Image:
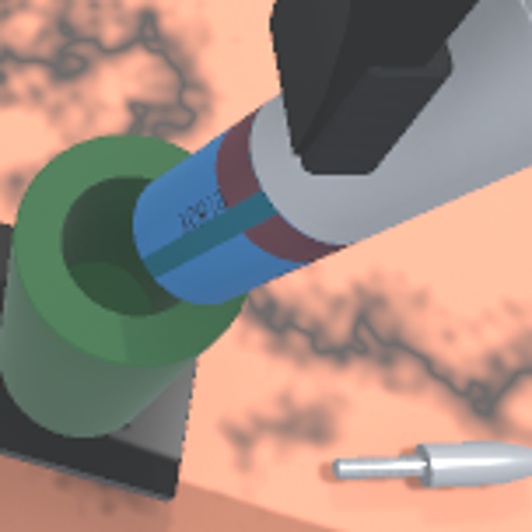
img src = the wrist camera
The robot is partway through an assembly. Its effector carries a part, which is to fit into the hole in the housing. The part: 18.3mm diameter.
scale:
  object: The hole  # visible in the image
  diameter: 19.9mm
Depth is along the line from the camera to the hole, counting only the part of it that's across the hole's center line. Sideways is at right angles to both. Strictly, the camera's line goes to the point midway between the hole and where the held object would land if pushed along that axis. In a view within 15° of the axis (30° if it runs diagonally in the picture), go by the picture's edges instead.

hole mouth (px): (133, 243)
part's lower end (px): (192, 237)
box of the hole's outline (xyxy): [61, 176, 205, 315]
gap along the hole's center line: 3.5 mm
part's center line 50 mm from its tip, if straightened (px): (301, 74)
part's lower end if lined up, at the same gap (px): (136, 236)
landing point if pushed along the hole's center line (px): (187, 245)
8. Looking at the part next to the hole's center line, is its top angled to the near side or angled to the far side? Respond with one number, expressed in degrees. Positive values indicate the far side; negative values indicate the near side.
11
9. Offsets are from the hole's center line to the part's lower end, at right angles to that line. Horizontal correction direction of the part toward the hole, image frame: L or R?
L
